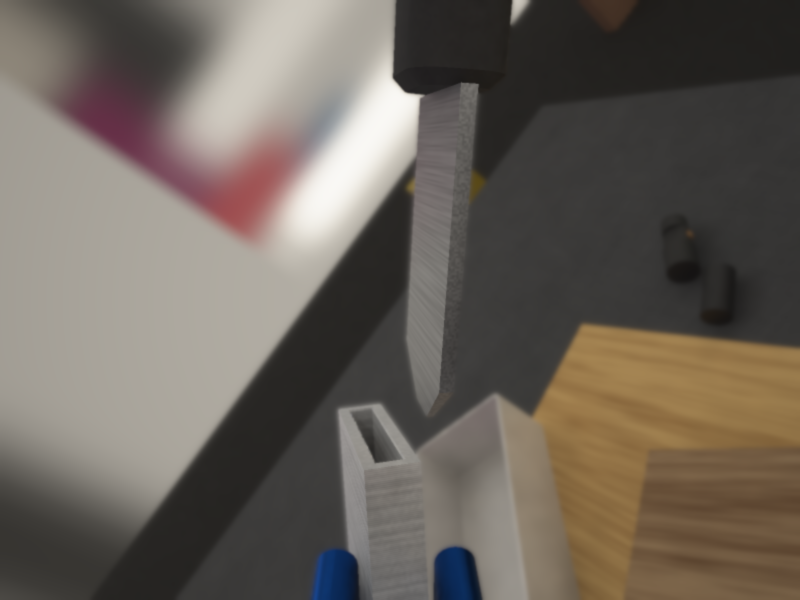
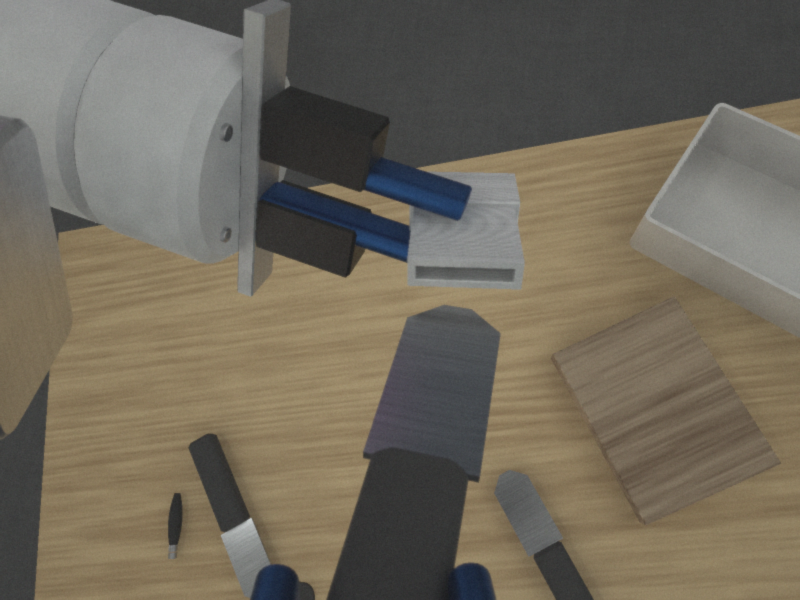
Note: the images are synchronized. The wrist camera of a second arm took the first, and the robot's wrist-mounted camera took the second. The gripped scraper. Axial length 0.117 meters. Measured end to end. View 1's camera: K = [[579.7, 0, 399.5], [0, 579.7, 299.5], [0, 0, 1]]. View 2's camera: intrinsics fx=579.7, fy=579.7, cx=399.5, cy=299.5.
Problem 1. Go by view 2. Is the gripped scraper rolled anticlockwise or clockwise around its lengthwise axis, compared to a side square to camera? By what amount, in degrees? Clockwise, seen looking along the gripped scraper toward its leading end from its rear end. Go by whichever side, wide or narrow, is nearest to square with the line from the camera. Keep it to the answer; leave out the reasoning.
anticlockwise, 5 degrees
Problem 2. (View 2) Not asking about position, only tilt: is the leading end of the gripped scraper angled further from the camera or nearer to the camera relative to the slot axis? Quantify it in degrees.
nearer, 4 degrees
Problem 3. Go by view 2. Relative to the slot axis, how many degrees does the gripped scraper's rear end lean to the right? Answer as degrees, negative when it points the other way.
-9
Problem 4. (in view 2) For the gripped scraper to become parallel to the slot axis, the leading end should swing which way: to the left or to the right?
left
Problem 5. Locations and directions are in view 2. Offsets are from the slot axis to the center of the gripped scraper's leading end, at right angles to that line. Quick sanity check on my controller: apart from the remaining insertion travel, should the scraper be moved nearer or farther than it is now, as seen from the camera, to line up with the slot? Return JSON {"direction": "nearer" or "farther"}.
{"direction": "nearer"}
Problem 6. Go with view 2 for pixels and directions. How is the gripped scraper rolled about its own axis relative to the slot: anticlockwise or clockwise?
clockwise
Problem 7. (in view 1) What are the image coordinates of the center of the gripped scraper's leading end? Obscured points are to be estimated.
(424, 407)
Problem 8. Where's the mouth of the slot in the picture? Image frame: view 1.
(373, 431)
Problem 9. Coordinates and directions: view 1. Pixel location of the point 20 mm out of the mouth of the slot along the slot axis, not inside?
(365, 314)
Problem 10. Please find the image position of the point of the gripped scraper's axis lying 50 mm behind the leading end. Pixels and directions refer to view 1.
(444, 94)
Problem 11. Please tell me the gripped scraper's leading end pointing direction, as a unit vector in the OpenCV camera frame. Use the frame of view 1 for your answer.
[-0.05, 0.97, 0.25]
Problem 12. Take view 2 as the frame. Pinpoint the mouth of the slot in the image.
(464, 274)
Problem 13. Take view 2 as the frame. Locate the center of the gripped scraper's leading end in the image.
(457, 308)
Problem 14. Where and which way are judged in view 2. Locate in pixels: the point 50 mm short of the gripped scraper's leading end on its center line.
(420, 465)
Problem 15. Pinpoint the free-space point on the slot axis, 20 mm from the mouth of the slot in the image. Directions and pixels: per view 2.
(465, 321)
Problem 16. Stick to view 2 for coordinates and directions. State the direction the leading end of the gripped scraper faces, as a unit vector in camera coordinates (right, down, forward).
[0.23, -0.64, 0.74]
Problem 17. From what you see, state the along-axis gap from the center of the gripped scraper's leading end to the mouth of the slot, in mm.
3.5 mm
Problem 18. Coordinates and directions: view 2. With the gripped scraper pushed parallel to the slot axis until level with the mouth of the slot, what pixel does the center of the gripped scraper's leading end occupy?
(457, 300)
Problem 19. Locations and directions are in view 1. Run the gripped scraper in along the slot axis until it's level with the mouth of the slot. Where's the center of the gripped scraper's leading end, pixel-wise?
(425, 427)
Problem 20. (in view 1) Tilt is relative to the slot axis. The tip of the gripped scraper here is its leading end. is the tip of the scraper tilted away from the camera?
yes
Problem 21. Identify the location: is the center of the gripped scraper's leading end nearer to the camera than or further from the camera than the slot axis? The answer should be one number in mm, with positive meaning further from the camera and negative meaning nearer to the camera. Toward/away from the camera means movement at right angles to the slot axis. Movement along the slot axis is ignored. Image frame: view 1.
0.3
